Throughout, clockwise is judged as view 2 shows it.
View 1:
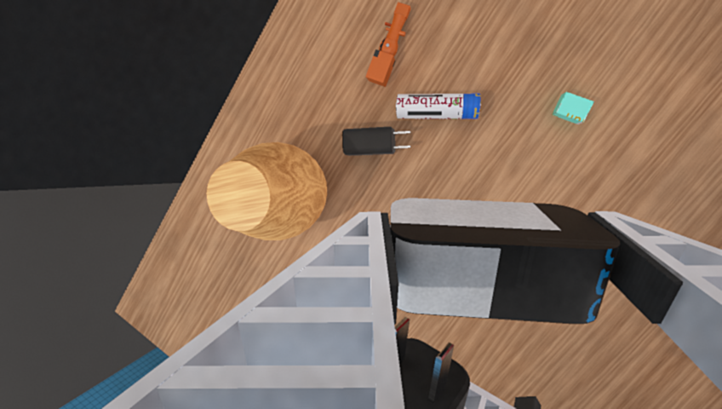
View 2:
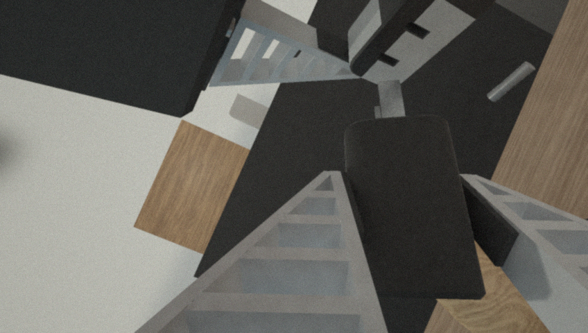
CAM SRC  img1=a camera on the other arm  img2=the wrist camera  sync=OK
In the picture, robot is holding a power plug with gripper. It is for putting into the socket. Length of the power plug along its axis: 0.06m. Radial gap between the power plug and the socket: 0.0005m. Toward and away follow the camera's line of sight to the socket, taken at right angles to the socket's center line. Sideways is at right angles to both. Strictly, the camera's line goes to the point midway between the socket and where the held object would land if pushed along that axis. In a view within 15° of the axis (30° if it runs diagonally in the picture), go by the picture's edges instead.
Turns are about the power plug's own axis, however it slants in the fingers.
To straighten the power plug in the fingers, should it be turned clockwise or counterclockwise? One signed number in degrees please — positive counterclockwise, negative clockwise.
-10
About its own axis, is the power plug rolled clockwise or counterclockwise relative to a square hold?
counterclockwise
